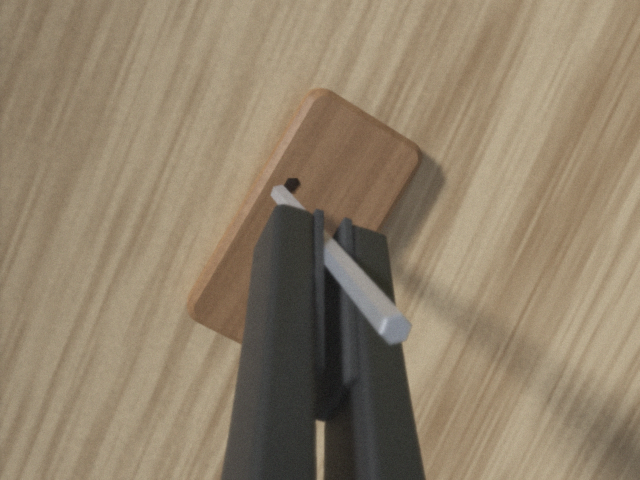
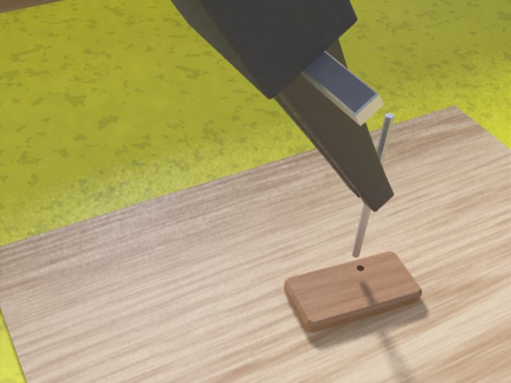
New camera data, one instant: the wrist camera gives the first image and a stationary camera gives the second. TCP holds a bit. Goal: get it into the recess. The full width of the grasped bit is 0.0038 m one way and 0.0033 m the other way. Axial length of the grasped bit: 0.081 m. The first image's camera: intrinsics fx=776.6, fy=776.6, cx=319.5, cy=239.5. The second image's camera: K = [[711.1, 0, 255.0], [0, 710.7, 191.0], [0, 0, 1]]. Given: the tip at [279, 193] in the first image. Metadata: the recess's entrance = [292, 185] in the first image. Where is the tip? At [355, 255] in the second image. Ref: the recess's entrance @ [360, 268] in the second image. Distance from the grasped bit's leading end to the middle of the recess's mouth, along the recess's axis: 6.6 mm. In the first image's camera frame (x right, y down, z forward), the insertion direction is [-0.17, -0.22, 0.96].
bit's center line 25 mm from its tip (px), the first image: [301, 218]
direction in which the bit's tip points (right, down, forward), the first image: [-0.20, -0.24, 0.95]
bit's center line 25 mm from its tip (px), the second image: [364, 217]
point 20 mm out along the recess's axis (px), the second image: [367, 237]
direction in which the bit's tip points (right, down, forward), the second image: [-0.07, 0.72, 0.69]
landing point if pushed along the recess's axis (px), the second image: [353, 264]
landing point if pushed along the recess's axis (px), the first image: [275, 188]

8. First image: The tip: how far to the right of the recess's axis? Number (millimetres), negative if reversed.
-3.7

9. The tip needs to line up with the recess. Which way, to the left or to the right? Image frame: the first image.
right

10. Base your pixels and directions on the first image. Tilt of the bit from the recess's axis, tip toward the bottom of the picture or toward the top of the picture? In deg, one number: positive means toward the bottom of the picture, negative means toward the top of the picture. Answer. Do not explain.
-1

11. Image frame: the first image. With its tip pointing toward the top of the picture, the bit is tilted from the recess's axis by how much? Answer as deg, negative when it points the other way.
1

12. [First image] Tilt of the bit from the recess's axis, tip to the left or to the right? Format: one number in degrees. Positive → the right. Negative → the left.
-2

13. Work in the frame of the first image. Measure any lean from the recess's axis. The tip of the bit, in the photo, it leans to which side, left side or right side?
left

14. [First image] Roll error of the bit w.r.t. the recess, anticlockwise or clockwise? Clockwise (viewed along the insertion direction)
anticlockwise

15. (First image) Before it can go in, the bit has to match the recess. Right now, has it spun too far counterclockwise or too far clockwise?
counterclockwise
